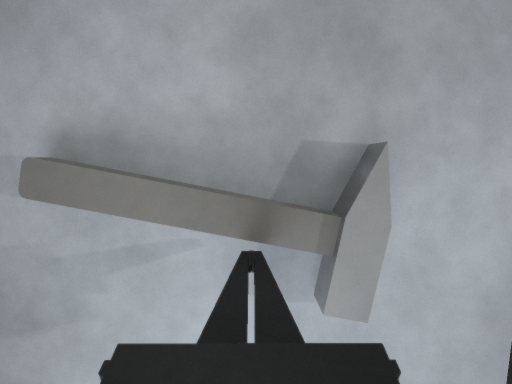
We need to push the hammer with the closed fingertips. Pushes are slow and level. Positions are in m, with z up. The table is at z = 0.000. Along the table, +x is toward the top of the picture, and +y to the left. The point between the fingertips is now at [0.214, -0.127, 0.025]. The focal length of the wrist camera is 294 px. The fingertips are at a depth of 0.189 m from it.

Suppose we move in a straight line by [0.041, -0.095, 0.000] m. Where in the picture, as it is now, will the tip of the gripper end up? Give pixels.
[401, 189]

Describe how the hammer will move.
It slides, and turns clockwise by about 25° (seen from above).

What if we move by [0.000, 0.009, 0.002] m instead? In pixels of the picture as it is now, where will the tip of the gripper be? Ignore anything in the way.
[237, 254]
